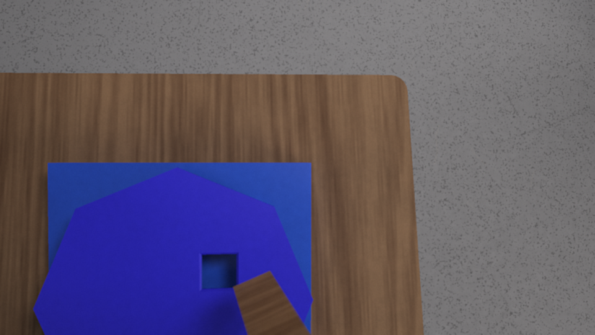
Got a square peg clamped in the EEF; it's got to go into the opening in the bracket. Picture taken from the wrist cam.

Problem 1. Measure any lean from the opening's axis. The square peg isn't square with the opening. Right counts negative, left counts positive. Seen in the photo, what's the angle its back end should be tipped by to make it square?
7.3°
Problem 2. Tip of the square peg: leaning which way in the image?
Left
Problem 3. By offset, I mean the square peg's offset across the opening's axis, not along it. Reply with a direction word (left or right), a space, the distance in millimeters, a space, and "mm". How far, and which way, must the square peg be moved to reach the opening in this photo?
left 16.1 mm
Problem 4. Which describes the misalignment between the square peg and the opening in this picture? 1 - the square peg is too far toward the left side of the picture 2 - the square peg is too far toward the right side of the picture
2
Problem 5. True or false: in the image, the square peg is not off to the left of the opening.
True
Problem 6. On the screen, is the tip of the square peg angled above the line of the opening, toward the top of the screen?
Yes
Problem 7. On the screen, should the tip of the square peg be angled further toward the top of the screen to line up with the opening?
No
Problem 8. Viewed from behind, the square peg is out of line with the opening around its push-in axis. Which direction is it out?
Counterclockwise
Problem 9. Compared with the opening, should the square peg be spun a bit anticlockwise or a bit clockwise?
clockwise
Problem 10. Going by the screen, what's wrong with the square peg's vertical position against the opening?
It's low
